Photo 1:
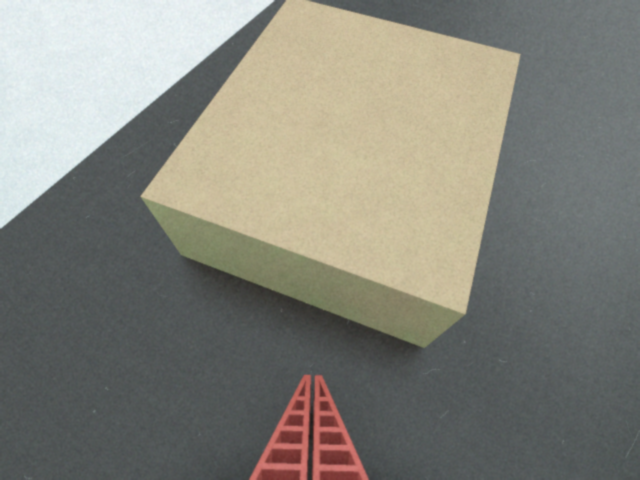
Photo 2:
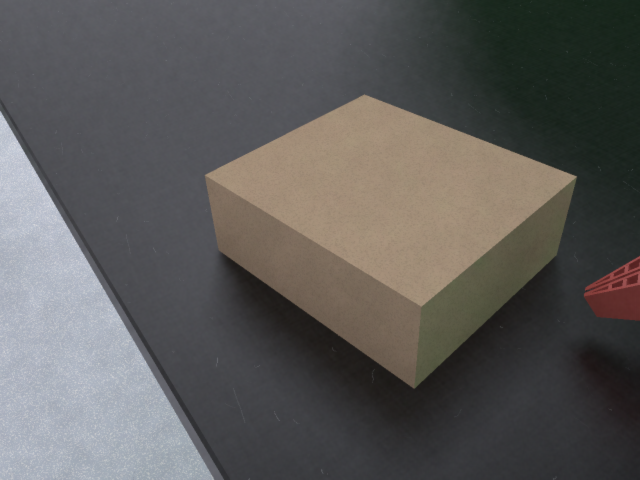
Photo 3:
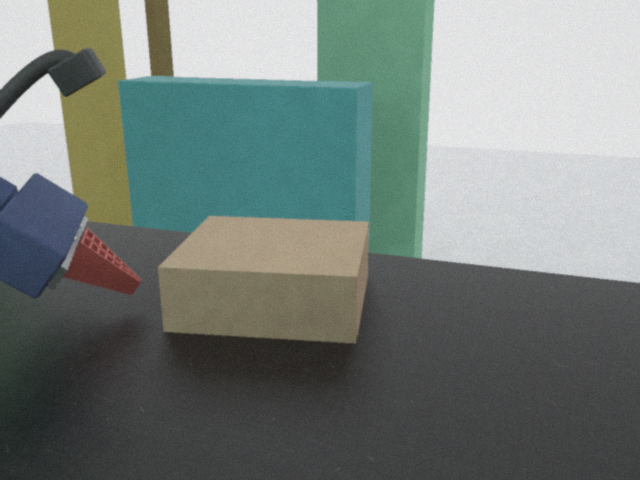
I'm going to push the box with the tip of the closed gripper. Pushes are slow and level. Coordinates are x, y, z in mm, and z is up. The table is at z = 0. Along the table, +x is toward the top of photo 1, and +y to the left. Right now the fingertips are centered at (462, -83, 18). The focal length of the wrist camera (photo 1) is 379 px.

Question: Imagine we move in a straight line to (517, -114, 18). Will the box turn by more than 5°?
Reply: Yes

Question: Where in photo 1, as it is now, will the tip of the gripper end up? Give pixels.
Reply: (376, 270)

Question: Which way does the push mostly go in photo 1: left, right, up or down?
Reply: up

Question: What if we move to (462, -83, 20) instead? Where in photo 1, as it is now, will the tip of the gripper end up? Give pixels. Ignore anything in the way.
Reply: (312, 387)

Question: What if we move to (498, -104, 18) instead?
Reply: (359, 306)
